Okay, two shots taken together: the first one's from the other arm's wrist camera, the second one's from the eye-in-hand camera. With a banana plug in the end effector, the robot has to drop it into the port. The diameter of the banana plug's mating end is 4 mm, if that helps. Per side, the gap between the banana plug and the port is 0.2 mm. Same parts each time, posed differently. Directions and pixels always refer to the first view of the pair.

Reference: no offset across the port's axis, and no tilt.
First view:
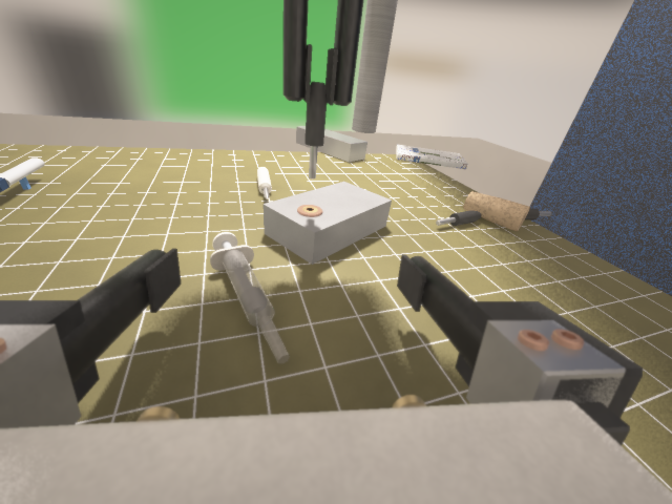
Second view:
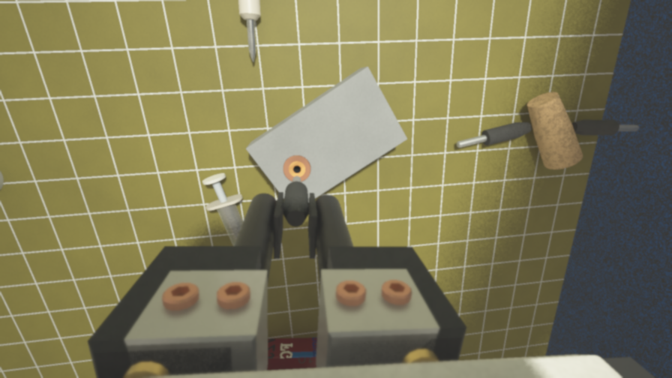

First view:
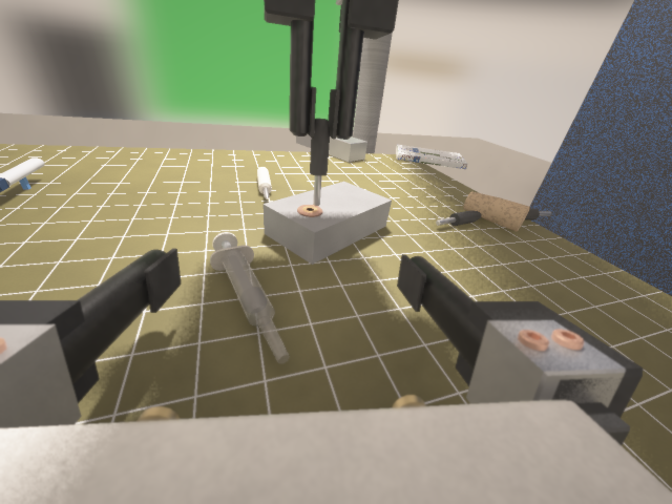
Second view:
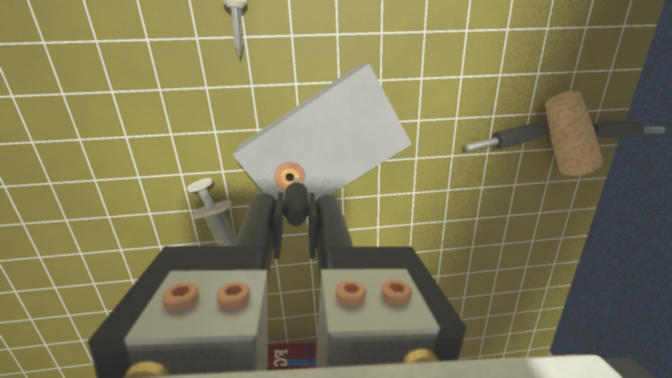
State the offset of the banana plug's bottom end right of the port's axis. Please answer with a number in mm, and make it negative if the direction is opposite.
3.5
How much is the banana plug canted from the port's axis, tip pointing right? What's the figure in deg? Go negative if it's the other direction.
1
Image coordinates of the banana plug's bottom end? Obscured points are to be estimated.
(316, 205)
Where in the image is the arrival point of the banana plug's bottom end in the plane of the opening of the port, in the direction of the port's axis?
(316, 210)

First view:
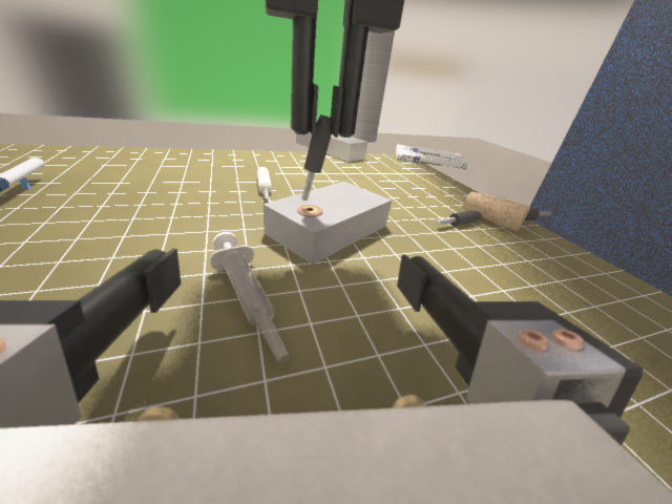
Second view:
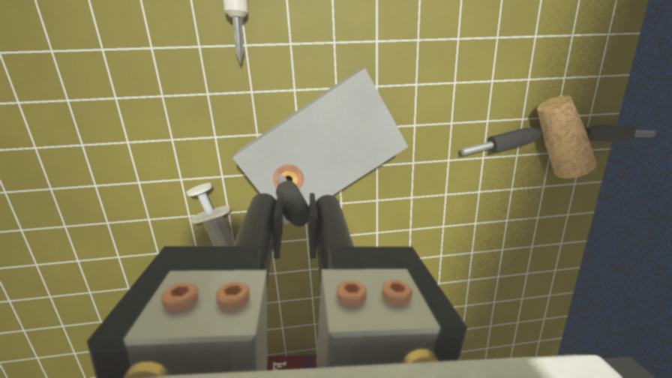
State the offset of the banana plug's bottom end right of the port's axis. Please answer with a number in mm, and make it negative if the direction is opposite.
-3.6
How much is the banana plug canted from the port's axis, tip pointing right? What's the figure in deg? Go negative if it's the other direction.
-11
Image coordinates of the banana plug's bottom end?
(304, 199)
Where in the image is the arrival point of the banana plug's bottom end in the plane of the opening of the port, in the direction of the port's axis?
(304, 207)
